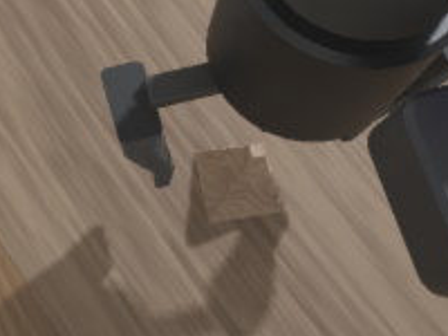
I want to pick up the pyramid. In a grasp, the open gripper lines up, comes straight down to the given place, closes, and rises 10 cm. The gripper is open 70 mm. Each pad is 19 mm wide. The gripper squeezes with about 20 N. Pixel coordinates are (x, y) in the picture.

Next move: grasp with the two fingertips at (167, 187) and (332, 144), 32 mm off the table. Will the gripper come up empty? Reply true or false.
false
